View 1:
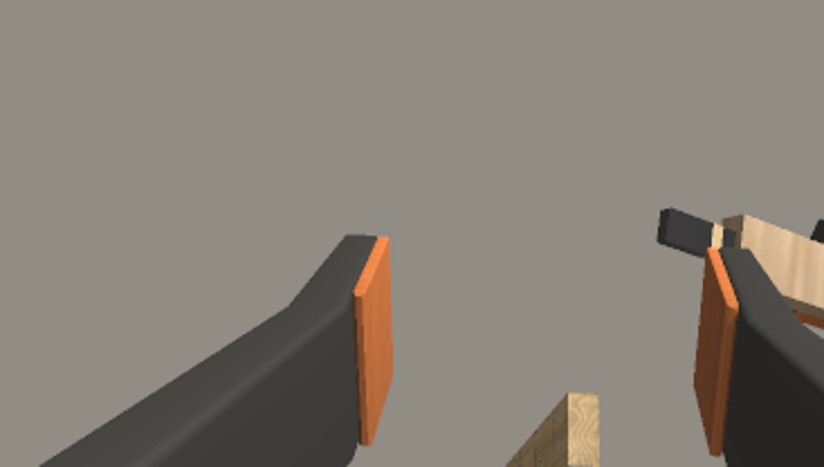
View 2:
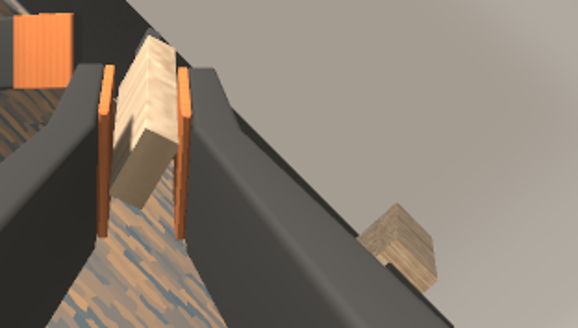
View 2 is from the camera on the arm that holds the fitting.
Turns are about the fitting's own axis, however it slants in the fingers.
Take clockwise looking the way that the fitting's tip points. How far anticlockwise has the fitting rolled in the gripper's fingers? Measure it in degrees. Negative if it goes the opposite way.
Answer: -26

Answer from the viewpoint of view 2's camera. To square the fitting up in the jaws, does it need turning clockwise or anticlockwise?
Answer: anticlockwise

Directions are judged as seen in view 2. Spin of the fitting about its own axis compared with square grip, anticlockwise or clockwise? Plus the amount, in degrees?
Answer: clockwise, 26 degrees
